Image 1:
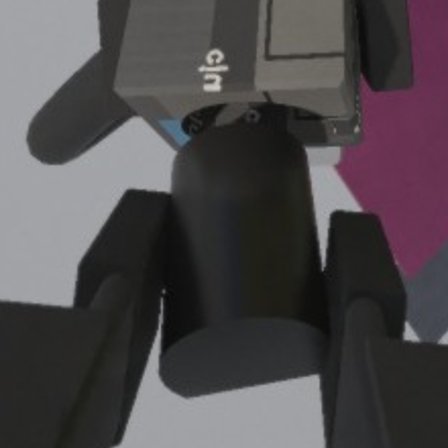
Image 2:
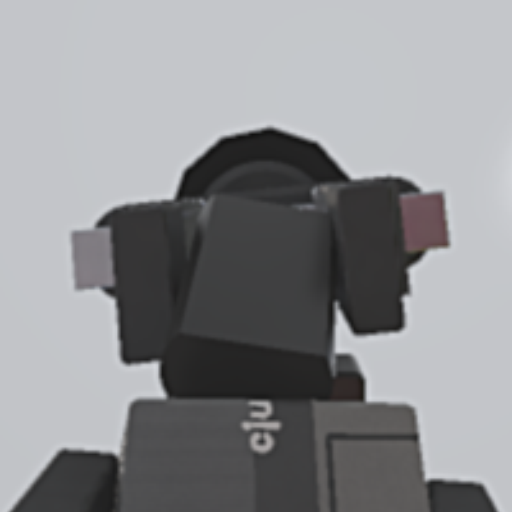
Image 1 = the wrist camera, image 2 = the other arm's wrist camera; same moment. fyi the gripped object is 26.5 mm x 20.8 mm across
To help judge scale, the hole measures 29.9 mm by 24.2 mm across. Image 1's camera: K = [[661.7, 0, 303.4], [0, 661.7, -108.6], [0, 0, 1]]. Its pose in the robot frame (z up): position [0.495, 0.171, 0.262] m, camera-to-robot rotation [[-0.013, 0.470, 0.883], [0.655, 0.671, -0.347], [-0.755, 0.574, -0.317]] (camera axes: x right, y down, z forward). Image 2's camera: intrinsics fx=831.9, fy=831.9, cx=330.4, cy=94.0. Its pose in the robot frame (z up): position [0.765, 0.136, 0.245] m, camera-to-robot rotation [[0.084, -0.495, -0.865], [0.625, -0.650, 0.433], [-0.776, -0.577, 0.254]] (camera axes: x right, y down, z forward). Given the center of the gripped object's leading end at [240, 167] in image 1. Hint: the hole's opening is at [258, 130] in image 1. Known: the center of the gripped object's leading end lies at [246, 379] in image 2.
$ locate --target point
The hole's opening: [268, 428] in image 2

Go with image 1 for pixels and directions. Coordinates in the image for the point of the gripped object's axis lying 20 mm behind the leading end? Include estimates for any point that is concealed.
[244, 271]
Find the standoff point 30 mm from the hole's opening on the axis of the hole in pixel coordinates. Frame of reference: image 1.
[247, 313]
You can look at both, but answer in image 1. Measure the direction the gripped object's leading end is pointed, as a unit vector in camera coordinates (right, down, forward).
[-0.11, -0.52, 0.85]
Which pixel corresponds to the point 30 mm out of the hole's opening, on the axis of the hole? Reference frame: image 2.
[264, 252]
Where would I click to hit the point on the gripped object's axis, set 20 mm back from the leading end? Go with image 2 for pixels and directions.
[260, 287]
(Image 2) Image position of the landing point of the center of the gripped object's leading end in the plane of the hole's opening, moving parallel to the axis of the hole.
[246, 417]
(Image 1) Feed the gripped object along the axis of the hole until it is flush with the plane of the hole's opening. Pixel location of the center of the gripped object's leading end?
[242, 138]
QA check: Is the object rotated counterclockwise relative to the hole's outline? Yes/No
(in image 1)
No
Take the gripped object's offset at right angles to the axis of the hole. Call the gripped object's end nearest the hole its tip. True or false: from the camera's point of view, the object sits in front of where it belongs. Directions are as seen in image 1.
False
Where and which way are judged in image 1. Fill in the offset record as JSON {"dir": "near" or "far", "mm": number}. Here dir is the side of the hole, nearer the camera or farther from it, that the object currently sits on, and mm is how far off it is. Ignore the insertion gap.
{"dir": "far", "mm": 5.7}
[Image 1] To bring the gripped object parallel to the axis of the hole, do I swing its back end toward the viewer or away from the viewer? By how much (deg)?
away, 21.0°
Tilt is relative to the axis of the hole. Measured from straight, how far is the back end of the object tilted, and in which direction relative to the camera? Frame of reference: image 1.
21.0°, toward the camera
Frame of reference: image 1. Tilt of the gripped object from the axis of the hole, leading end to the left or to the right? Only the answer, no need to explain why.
left
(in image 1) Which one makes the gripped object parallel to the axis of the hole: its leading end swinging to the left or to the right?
right
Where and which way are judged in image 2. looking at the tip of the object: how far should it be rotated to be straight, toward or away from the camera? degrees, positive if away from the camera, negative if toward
+20.7°
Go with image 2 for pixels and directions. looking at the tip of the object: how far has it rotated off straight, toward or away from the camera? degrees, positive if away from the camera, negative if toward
-20.7°
